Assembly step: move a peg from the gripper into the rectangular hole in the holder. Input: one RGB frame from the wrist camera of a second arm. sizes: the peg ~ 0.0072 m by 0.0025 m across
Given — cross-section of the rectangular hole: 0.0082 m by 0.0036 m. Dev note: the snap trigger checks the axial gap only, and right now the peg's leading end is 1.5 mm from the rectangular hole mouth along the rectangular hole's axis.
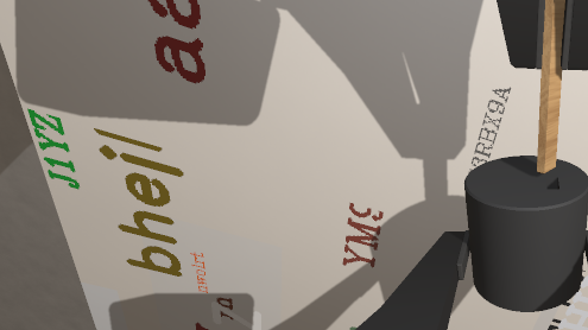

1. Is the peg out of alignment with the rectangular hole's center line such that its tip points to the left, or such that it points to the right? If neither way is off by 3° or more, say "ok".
ok

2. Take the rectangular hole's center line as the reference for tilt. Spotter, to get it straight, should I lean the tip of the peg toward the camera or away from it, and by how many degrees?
Away from the camera, 4.5°

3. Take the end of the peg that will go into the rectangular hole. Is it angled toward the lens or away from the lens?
Toward the lens

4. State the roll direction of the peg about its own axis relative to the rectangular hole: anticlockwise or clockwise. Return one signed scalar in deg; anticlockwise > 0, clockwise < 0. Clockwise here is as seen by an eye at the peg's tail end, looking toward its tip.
-30.7

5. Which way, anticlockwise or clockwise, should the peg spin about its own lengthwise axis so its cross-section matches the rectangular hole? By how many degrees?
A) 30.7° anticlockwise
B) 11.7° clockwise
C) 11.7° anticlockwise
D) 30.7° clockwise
A

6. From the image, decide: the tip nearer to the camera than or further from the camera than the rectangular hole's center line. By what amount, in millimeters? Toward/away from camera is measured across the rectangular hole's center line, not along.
5.3 mm further

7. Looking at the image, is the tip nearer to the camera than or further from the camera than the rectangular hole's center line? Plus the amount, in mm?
5.3 mm further

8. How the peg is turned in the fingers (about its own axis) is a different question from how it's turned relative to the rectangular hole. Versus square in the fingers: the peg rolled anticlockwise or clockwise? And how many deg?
30.7° clockwise

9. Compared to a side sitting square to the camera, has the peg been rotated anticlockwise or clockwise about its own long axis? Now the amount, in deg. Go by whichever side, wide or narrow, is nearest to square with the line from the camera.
27.3° clockwise

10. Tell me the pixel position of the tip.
(546, 170)

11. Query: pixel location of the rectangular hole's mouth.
(552, 183)

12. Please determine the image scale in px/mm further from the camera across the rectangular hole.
1.5

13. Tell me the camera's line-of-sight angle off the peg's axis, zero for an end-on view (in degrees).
71.0

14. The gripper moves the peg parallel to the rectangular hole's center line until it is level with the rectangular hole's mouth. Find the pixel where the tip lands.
(546, 175)
